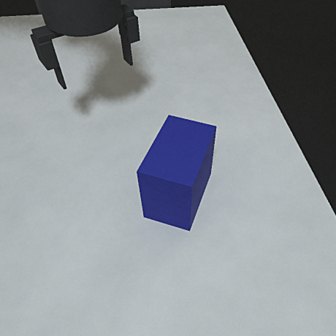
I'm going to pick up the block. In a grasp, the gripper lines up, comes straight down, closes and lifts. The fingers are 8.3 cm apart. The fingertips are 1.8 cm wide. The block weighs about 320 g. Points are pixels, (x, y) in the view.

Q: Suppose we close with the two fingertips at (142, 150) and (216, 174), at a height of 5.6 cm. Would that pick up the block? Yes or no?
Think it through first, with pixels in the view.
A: Way in: clear.
The fingers overlap it by 2.2 cm from their tips.
Width at the pads: 5.3 cm
Once gripped, the pads press on it head-on.
Weight: about 320 g
Center of mass: (179, 172), 0.1 cm horizontally from the middle of where it's gripped
The pads can hold that.
Answer: Yes
